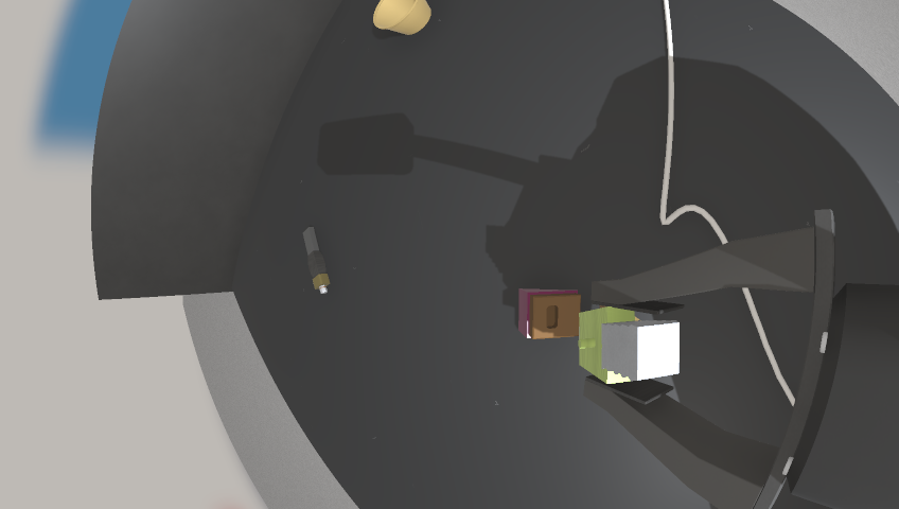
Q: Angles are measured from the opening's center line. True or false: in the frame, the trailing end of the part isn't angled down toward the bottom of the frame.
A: True

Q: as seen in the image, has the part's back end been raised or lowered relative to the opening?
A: it's been raised.

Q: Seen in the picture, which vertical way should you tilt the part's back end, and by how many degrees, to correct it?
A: Down, 11°

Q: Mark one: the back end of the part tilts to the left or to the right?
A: left

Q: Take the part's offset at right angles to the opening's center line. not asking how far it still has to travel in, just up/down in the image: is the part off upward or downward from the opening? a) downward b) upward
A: a

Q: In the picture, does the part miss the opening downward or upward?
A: It misses downward in the picture.

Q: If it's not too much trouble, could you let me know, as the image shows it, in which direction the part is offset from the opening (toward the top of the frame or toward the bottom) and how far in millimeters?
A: Toward the bottom of the frame, 2 mm

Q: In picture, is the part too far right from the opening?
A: Yes
